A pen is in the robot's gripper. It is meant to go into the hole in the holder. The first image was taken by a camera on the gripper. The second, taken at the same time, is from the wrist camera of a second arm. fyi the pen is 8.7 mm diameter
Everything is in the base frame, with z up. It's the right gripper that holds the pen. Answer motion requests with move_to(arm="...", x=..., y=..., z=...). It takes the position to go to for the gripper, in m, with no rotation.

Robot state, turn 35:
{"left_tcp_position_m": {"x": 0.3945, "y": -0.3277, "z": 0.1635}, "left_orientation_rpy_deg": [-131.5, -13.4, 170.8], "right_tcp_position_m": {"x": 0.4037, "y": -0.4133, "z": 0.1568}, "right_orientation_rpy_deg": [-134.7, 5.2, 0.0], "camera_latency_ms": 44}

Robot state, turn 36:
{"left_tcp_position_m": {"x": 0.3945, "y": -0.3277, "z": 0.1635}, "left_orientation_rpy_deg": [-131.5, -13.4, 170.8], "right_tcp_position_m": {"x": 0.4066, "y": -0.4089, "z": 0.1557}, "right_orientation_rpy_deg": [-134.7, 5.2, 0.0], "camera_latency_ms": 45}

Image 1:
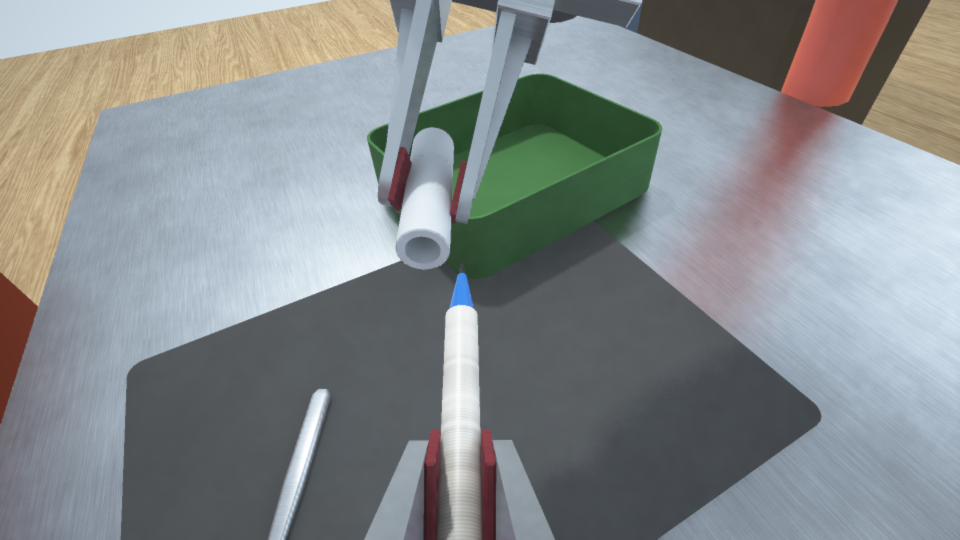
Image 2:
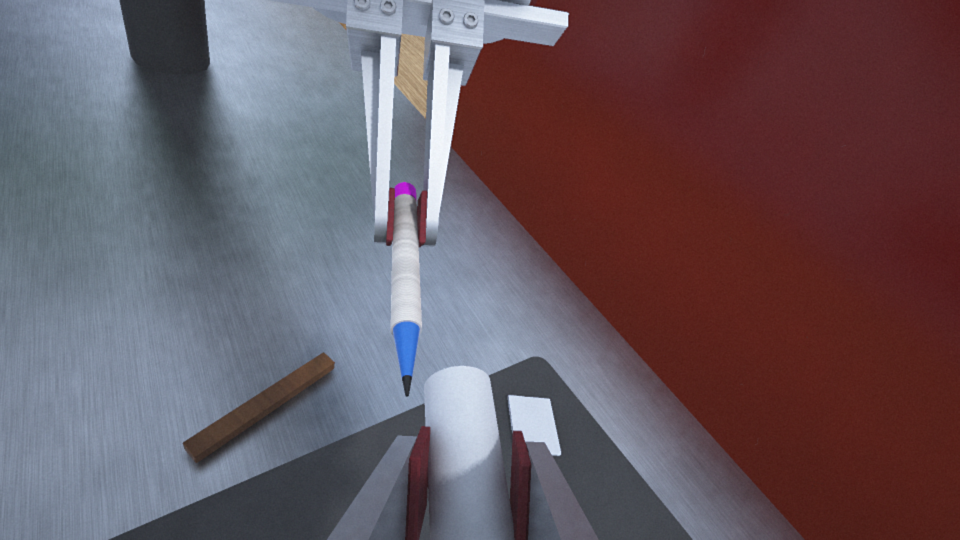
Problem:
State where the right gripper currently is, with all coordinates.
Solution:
{"x": 0.4066, "y": -0.4089, "z": 0.1557}

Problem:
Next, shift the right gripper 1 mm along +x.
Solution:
move_to(arm="right", x=0.4076, y=-0.4089, z=0.1557)

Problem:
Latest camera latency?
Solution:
45 ms
